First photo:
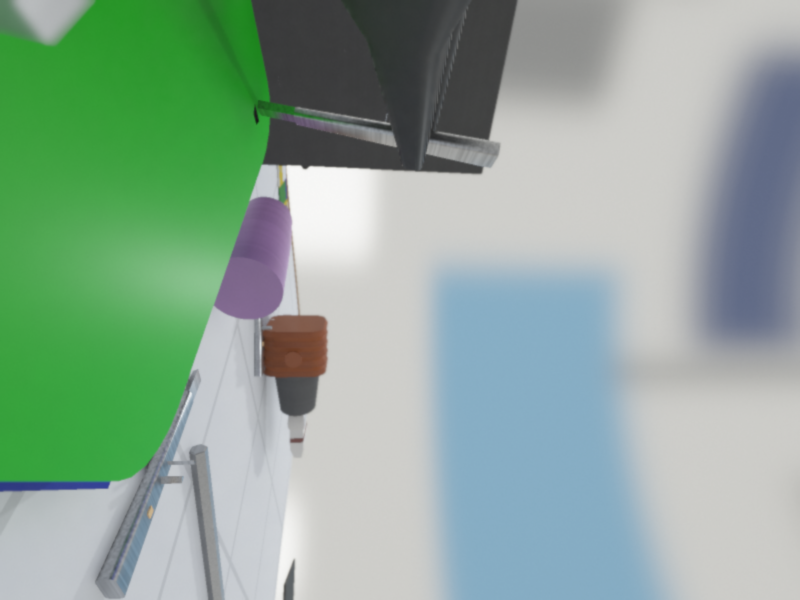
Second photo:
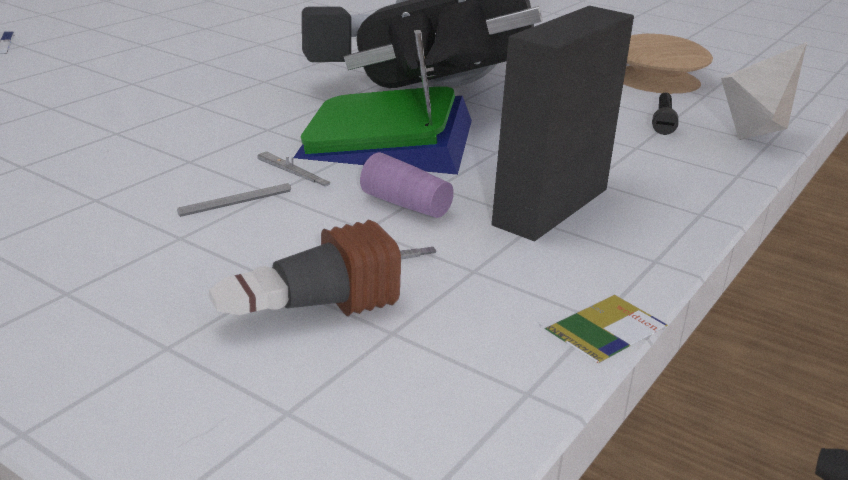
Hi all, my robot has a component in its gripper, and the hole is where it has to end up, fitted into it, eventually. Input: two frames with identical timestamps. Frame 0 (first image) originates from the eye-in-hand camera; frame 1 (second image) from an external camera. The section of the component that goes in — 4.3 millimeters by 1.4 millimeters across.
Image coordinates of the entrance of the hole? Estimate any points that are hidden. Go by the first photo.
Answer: [255, 115]
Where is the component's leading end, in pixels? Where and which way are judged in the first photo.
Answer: [259, 108]
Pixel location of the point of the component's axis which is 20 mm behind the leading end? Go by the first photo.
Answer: [355, 127]
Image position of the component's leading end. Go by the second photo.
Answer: [430, 124]
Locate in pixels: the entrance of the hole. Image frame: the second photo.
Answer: [426, 124]
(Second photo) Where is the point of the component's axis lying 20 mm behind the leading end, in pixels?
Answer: [425, 88]
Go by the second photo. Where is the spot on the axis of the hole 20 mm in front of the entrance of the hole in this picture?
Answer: [421, 88]
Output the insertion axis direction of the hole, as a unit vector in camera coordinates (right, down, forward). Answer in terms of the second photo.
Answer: [0.14, 0.88, 0.45]
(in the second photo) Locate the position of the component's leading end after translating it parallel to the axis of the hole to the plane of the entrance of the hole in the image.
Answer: [430, 124]
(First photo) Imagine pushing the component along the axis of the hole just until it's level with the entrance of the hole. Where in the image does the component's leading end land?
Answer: [259, 108]
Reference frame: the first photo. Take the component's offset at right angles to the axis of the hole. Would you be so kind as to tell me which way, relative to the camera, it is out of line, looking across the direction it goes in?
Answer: Away from the camera
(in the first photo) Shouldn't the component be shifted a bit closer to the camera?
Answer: Yes
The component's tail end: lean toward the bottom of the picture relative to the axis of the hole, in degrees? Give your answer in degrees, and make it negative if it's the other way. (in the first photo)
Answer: 0.0
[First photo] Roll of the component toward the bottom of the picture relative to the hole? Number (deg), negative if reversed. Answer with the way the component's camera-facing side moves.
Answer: 15.3
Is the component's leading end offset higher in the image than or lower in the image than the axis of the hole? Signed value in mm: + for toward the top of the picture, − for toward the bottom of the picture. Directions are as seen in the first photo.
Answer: 1.5
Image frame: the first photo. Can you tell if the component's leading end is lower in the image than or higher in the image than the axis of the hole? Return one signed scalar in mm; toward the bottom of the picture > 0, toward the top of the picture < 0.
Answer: -1.5
